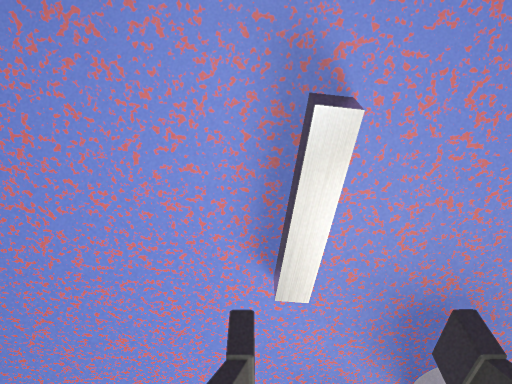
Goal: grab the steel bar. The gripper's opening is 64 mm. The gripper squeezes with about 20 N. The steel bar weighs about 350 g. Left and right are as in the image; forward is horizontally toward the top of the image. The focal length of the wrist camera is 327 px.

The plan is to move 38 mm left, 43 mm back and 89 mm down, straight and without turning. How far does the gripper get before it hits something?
About 77 mm

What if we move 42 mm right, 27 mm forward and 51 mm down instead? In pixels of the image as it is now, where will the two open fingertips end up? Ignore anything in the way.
(352, 189) and (501, 188)
